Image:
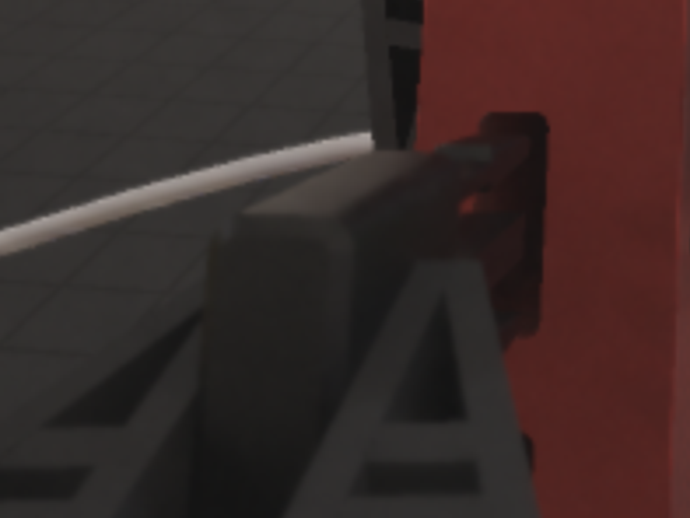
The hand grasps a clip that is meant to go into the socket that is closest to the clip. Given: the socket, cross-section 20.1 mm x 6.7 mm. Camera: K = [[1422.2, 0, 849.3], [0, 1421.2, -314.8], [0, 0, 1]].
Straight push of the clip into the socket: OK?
Yes. It's lined up and straight, so guide it straight in.

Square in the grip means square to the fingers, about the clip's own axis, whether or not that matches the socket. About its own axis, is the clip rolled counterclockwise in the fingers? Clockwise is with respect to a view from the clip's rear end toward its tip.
no
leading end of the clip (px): (496, 232)
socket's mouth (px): (508, 224)
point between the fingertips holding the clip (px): (362, 356)
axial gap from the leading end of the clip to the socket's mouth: 4.6 mm
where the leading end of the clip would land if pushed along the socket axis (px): (508, 221)
